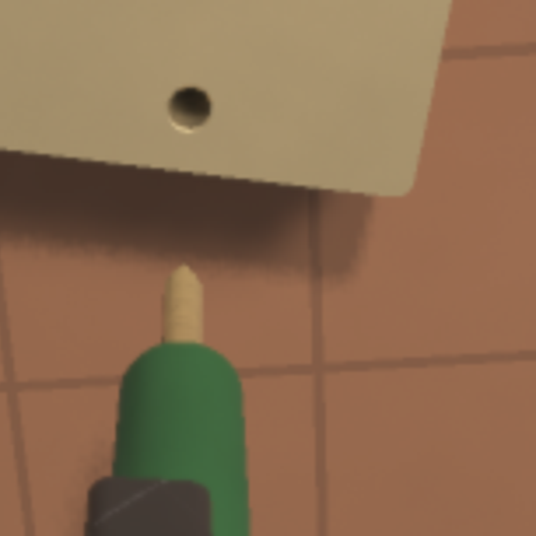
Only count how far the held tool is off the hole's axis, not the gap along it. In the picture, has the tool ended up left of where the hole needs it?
Yes
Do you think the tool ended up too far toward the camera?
No
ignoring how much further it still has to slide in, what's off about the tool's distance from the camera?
it's too far
